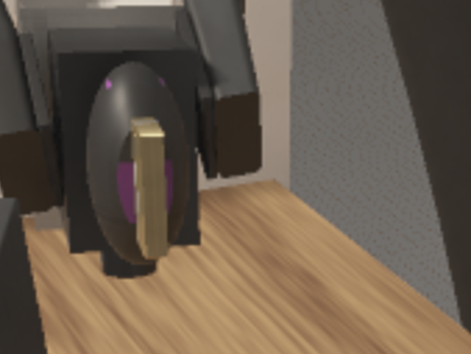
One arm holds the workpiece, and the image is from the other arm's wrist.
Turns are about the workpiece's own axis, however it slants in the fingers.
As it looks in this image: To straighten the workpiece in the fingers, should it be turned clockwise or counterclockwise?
counterclockwise
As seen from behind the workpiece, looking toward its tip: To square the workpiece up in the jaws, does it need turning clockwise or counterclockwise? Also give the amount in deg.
clockwise, 8 degrees
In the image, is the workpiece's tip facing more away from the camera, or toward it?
toward
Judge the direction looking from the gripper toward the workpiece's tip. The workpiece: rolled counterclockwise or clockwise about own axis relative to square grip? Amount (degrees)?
counterclockwise, 8 degrees
